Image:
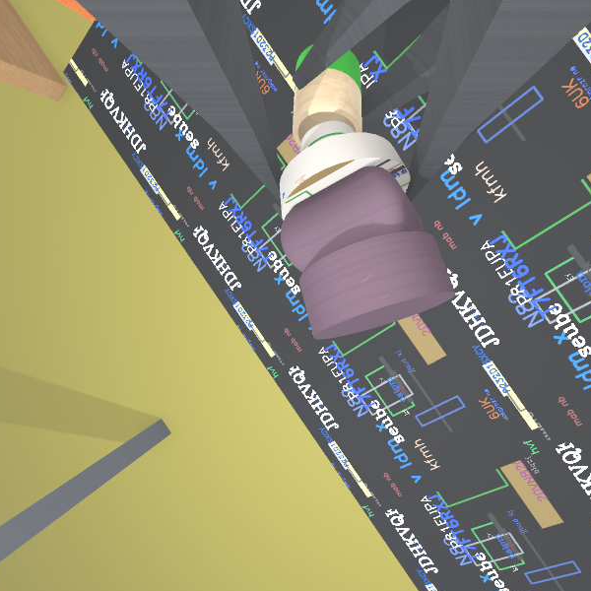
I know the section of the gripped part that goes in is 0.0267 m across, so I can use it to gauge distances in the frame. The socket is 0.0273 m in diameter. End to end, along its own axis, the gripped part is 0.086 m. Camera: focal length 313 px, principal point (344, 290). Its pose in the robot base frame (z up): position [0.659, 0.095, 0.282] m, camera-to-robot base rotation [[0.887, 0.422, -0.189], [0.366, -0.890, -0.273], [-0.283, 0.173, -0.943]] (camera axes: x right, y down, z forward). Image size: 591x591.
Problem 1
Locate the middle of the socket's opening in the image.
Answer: (327, 135)
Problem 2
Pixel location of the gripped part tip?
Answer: (327, 142)
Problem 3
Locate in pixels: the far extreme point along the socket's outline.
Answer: (327, 155)
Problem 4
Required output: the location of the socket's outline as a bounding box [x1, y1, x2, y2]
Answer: [298, 111, 356, 155]
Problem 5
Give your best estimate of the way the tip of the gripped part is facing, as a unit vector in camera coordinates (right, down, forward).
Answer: [-0.28, -0.93, 0.23]
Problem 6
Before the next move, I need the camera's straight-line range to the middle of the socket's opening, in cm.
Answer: 16.3 cm
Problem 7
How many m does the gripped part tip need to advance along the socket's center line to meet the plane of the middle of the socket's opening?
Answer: 0.004 m
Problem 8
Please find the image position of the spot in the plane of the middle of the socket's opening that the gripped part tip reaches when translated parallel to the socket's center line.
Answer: (327, 135)
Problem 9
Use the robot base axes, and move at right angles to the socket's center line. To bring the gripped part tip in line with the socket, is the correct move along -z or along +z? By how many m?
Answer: 0.000 m
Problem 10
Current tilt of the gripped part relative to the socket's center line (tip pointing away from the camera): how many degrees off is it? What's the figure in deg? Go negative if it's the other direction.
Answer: 0
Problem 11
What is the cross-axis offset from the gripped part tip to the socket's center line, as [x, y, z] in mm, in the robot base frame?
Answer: [0.1, 0.2, 0.2]
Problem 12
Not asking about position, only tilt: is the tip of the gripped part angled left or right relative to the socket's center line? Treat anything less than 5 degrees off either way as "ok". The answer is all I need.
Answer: left
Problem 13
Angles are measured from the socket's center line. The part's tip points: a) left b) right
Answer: a
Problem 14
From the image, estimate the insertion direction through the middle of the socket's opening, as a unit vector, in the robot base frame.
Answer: [-0.46, 0.79, -0.42]
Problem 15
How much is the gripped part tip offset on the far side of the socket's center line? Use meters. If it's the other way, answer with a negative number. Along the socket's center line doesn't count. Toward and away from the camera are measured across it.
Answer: 0.000
